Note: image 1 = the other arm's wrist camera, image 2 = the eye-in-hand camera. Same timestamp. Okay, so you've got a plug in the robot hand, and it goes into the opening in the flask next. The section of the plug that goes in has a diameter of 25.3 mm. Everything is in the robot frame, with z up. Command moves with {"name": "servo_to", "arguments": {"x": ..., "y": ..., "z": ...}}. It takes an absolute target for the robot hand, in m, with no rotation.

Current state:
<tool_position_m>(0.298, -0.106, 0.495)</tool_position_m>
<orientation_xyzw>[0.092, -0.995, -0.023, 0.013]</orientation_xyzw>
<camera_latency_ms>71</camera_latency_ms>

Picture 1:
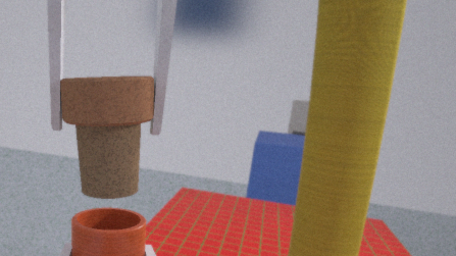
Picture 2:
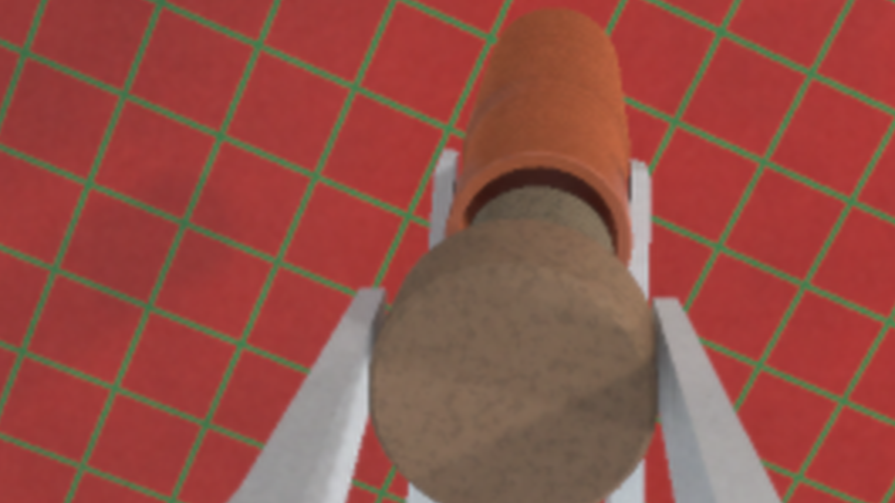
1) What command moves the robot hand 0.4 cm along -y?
{"name": "servo_to", "arguments": {"x": 0.298, "y": -0.110, "z": 0.495}}
